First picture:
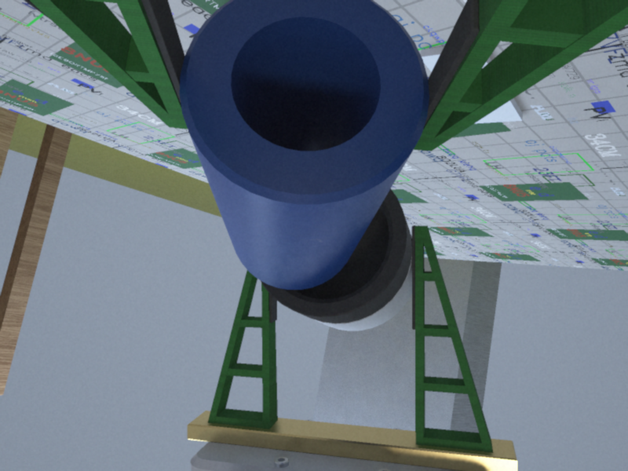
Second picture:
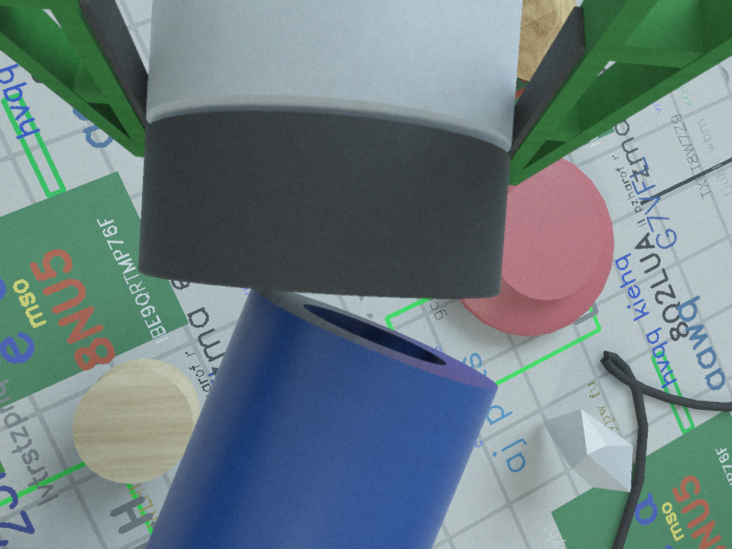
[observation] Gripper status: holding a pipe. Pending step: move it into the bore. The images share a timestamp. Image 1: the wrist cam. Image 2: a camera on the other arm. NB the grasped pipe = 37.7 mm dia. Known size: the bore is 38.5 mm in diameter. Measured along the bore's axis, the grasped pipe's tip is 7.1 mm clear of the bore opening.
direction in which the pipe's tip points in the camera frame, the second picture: [0.38, -0.93, -0.01]
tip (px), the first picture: x=294, y=227
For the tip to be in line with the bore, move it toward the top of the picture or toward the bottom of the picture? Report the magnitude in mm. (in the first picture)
1.4 mm down
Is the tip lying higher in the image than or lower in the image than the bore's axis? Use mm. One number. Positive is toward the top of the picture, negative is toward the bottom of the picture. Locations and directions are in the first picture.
1.4
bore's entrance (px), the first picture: x=325, y=236
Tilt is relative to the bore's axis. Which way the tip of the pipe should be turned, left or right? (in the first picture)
It should be turned to the right.
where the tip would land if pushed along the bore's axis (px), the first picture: x=300, y=233
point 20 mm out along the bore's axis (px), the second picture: x=313, y=420
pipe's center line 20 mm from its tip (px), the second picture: x=322, y=461
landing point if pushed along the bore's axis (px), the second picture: x=378, y=284
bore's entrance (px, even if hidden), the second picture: x=322, y=281
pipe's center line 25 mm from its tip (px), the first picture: x=296, y=200
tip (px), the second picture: x=374, y=333
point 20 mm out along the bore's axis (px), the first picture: x=307, y=216
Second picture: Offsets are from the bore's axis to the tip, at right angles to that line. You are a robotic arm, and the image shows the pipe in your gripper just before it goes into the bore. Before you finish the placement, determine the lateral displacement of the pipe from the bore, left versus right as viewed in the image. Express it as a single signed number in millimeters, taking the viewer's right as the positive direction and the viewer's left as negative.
+7.9 mm
